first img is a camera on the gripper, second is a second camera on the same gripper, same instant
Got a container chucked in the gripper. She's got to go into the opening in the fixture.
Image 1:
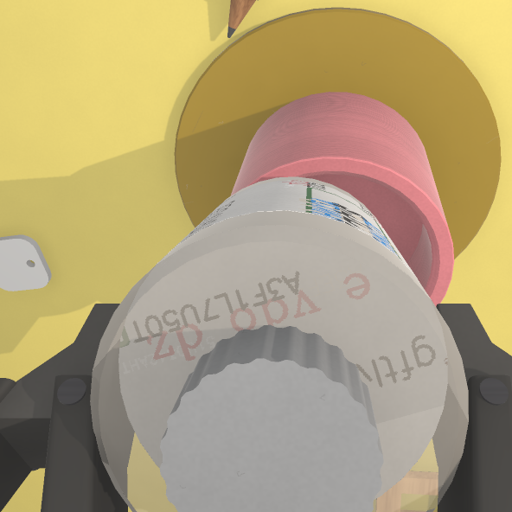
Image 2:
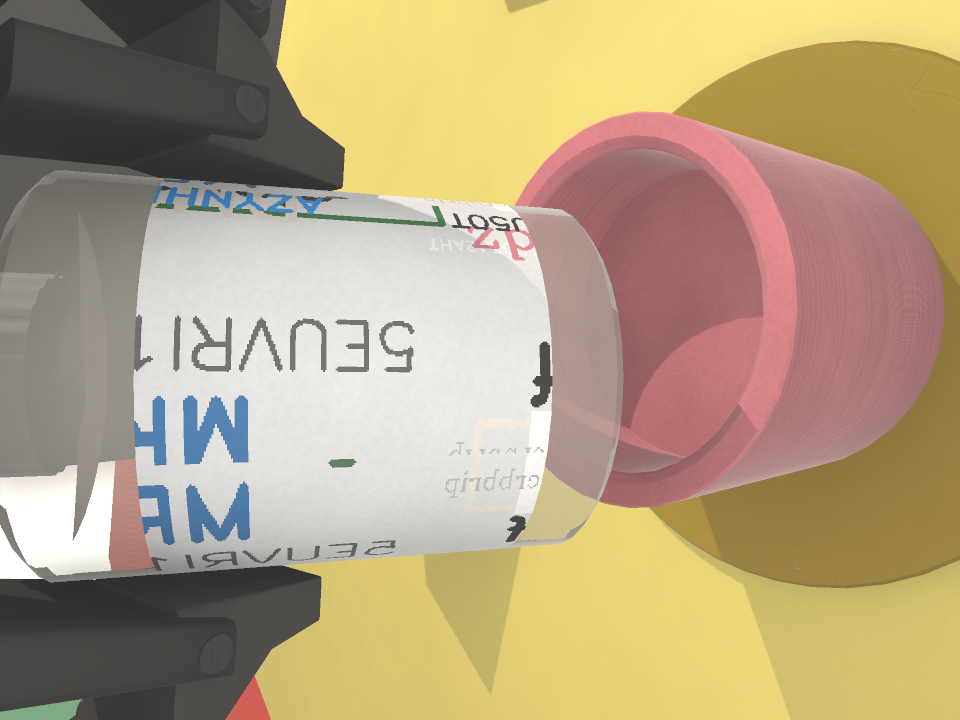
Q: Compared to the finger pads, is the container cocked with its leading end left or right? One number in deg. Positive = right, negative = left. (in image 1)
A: 3

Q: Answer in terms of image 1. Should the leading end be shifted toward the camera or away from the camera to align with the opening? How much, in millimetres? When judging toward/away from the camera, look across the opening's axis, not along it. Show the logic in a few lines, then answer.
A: Image 1: leading end at [292, 278], opening at [331, 266]
Image 2: leading end at [549, 375], opening at [606, 313]
Let g be the gap along the axis, d the offset away from image 1's camera, and s the offset to the right in image 1
s ≈ -11.2 mm
In image 1 it looks 4.0 mm out along the axis: 0.57 g + 0.82 d + 0.05 s = 4.0
In image 2 it looks 9.6 mm out along the axis: 0.67 g - 0.74 d + 0.03 s = 9.6
Solving: g = 11.9 mm, d = -2.7 mm
Final answer: 2.7 mm away

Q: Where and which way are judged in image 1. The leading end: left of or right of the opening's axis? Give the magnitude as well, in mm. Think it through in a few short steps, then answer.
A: Leading end at [292, 278], opening at [331, 266]
Gap along the axis ≈ 11.9 mm
Pushed straight in, it lands at [295, 255]
Its miss has a component of 37.3 px left
Scale that way ≈ 3.33 px/mm
Offset = 37.3 / 3.33 = 11.2 mm
Final answer: 11.2 mm left

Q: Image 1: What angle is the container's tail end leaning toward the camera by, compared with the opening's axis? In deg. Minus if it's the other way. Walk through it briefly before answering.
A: If it were straight, the container would be seen about 37° from end-on
It's seen about 16° from end-on
Its tail end leans 37 - 16 = 21° toward the camera, so its leading end points away from the camera
Final answer: 21

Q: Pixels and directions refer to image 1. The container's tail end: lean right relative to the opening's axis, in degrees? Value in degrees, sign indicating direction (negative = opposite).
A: 1

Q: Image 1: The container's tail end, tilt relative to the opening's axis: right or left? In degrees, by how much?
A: 1° right
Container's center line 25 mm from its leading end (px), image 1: [288, 307]
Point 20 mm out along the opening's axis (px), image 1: [330, 308]
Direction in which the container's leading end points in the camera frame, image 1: [0.05, -0.14, 0.99]
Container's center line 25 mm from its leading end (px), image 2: [411, 375]
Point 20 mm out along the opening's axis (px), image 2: [524, 311]
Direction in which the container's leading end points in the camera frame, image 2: [0.96, 0.01, 0.28]
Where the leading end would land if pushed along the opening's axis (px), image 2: [595, 372]

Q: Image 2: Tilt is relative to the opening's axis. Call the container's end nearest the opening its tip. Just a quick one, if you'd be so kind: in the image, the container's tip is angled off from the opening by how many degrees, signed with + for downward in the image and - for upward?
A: +2°

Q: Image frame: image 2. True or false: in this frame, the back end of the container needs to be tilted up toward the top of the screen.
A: False
